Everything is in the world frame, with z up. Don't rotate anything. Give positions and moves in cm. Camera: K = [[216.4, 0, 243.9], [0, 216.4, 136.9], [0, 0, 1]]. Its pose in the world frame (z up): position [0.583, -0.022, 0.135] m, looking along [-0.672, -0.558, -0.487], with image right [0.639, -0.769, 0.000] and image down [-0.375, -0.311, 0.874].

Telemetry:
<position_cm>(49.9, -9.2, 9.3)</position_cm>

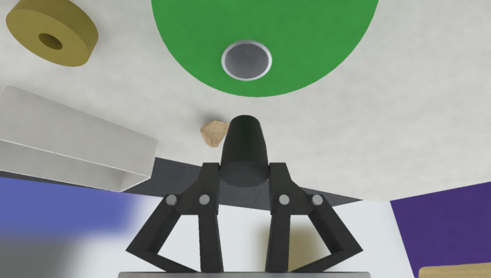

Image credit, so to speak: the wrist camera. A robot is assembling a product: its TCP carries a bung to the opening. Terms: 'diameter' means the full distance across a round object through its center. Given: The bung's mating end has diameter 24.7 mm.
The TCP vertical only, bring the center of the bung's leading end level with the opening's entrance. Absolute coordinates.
(49.9, -9.2, 6.8)
